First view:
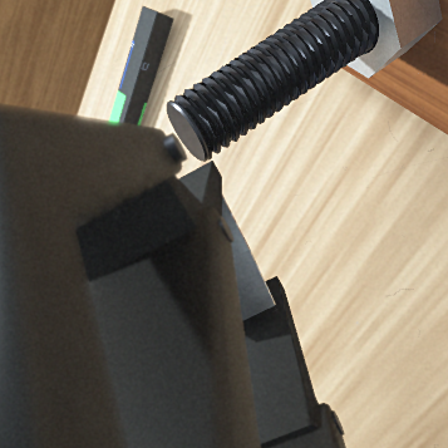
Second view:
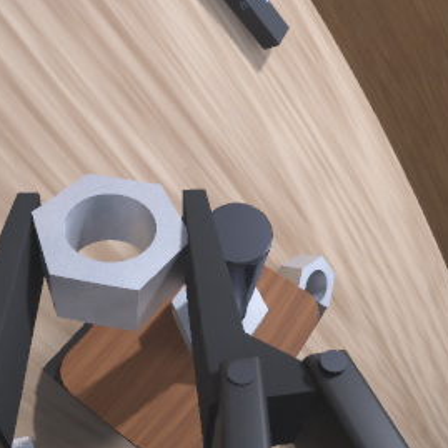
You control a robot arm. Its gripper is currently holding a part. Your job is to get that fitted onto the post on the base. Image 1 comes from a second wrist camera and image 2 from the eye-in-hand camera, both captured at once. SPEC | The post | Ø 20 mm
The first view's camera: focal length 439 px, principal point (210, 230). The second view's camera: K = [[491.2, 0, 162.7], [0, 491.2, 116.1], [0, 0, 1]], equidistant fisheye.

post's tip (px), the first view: (185, 133)
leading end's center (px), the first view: (246, 246)
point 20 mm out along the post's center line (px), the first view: (125, 173)
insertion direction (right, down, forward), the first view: [0.80, -0.58, 0.18]
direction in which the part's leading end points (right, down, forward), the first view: [0.90, -0.43, -0.03]
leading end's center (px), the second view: (110, 271)
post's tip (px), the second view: (238, 232)
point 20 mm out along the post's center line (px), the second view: (246, 193)
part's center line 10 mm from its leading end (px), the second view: (110, 245)
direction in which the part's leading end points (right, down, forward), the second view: [-0.07, 0.82, 0.57]
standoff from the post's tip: 4.8 mm
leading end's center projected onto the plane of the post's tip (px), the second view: (112, 278)
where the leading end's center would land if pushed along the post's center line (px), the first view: (260, 236)
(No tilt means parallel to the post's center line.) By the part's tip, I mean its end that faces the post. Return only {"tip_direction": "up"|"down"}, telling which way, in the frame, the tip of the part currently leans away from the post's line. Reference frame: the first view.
{"tip_direction": "down"}
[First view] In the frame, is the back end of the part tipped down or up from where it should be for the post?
up
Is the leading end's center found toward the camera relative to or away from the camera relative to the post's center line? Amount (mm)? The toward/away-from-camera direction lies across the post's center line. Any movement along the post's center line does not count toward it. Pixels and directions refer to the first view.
2.8 mm toward
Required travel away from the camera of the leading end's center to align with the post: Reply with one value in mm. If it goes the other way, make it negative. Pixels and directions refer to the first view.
2.8
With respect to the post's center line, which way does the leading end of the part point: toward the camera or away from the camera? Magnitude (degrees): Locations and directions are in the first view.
12.7 degrees toward
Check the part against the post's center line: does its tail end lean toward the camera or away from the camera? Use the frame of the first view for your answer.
away
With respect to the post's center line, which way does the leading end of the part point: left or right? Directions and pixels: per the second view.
left
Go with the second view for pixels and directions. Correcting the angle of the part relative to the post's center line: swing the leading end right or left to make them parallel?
right
